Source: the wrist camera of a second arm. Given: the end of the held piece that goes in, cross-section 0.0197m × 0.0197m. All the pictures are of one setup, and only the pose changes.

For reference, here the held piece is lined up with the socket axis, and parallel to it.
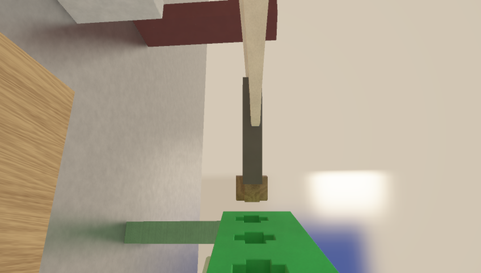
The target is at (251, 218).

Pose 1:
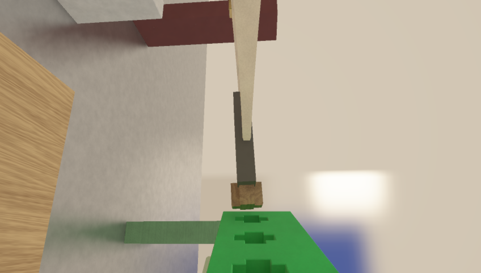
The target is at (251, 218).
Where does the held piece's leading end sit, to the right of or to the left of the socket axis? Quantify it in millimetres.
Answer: left, 3 mm

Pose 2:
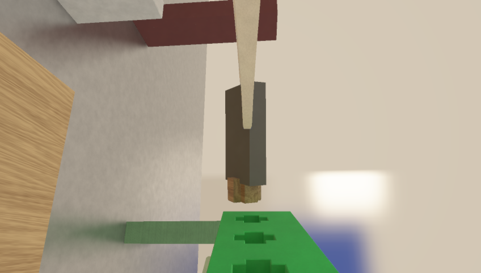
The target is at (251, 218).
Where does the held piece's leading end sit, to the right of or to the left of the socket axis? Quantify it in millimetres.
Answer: left, 5 mm

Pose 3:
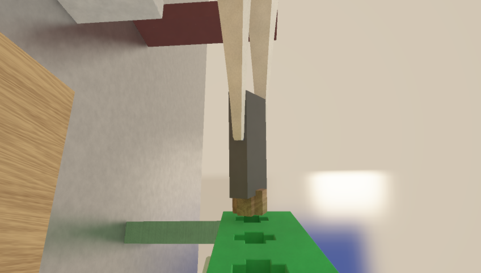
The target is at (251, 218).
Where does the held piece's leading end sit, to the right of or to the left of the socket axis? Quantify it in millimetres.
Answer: left, 1 mm

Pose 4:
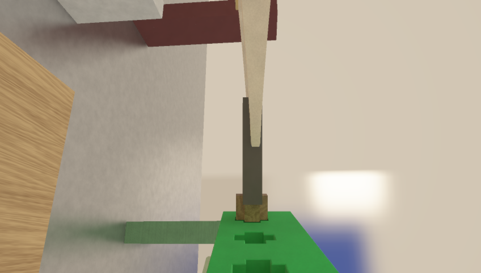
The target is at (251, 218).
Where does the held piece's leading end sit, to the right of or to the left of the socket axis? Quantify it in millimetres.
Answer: 0 mm

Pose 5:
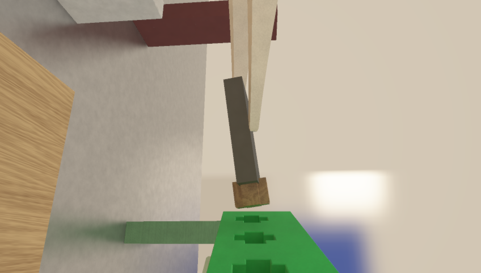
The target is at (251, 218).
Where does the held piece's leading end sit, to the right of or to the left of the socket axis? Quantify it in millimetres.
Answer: right, 1 mm

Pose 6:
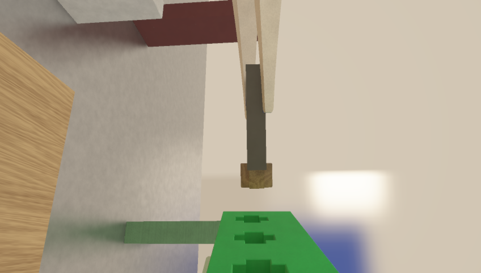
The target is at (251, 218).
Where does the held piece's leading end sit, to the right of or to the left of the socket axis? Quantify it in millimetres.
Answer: right, 3 mm

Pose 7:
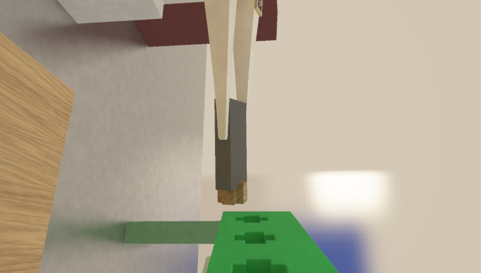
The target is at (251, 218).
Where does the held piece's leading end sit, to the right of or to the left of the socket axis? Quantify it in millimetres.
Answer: left, 13 mm
